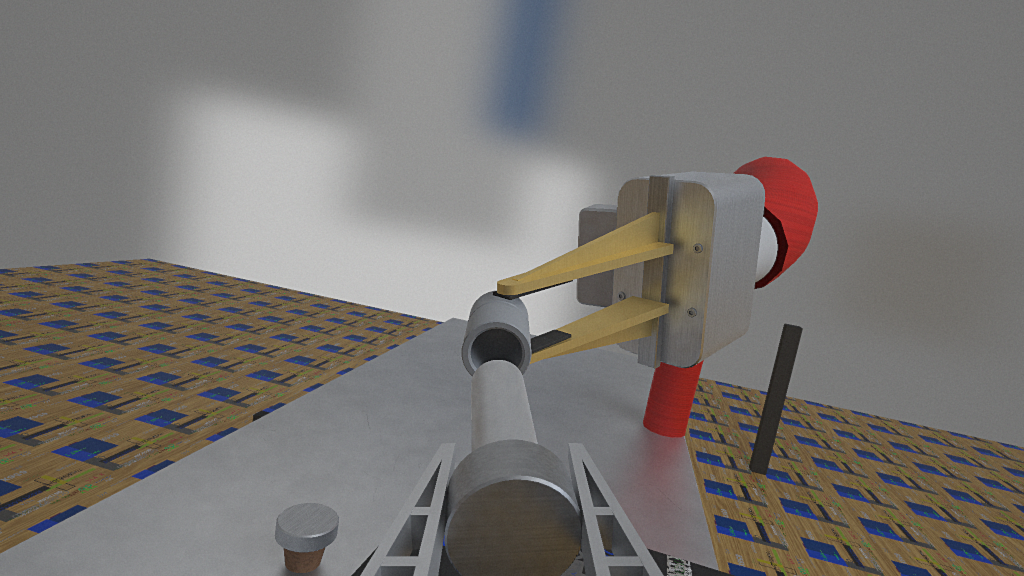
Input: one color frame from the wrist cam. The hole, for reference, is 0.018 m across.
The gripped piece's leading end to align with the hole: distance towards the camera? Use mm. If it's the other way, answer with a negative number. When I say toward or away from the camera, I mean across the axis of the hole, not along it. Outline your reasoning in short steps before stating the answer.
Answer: Leading end at [497, 381], hole at [496, 354]
Gap along the axis ≈ 21.7 mm
Pushed straight in, it lands at [498, 354]
Its miss has a component of 0.3 px further from the camera
Scale that way ≈ 2.7 px/mm
Offset = 0.3 / 2.7 = 0.1 mm
Final answer: 0.1
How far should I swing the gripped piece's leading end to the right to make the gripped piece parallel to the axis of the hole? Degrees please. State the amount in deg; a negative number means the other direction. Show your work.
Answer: Leading end at [497, 381]
50 mm back along its center line: [508, 479]
If it were straight, that would be at [491, 479]
The difference has a component of 16.6 px to the right
At about 4.53 px/mm, that's 16.6 / 4.53 = 3.7 mm
Its back end leans asin(3.7 / 50) = 4° that way, so its leading end points to the left
Final answer: 4
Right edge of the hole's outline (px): [522, 355]
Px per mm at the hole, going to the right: 2.9
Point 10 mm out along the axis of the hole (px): [495, 365]
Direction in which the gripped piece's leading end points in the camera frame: [-0.07, -0.27, 0.96]
